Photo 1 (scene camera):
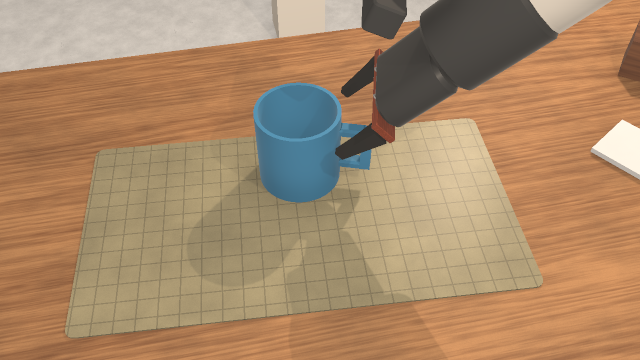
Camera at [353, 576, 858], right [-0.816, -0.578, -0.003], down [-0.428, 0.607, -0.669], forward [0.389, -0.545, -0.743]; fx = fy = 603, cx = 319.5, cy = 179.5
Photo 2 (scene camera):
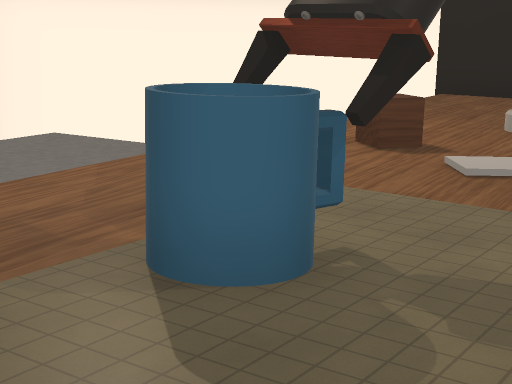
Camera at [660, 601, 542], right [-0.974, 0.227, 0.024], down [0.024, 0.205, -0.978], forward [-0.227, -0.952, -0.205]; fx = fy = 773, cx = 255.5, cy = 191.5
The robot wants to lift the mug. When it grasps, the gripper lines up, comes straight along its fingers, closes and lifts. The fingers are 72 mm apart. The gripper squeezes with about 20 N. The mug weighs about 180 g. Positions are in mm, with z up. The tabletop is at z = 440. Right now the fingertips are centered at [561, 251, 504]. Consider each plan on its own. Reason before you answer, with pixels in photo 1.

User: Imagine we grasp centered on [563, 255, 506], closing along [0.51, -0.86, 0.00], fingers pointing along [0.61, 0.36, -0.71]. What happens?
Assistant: Open fingertips: [335, 152] and [340, 95]
Their height above the table: 66 mm
Way in: clear.
The fingers overlap it by 8 mm from their tips.
They meet a corner or a slope.
That's too steep for friction to hold.
Answer: It slips out of the fingers as they lift.

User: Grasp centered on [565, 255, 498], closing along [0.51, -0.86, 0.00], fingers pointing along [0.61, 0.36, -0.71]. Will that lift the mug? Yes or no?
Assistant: Open fingertips: [332, 157] and [337, 101]
Their height above the table: 58 mm
Way in: clear.
The fingers overlap it by 13 mm from their tips.
Width at the pads: 36 mm
Once gripped, the pads press on it head-on.
Weight: about 180 g
Center of mass: [305, 148]
The pads can hold that.
Answer: Yes

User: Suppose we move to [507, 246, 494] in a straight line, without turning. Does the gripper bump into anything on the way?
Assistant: Path of the gripper's tip: [341, 122] to [397, 153]
Height above the table: 64 mm to 54 mm
Nothing is in the way.
Answer: No

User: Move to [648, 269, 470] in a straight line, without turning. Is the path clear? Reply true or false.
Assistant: Path of the gripper's tip: [341, 122] to [253, 123]
Height above the table: 64 mm to 30 mm
After 15 mm, a finger hits the mug at [320, 148].
Answer: false

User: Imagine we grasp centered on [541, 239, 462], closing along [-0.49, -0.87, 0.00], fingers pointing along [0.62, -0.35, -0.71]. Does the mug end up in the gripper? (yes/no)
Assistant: Open fingertips: [331, 170] and [401, 145]
Their height above the table: 22 mm
Way in: a finger hits the mug at [328, 167].
Answer: no

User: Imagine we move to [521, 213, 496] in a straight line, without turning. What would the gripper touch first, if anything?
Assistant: Path of the gripper's tip: [341, 122] to [403, 123]
Height above the table: 64 mm to 56 mm
Nothing is in the way.
Answer: Nothing

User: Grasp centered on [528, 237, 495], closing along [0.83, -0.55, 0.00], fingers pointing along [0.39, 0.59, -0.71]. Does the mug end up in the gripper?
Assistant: Open fingertips: [364, 110] and [400, 164]
Their height above the table: 55 mm
Way in: clear.
Between the pads: nothing. They close 5 mm to the side of it.
Answer: No
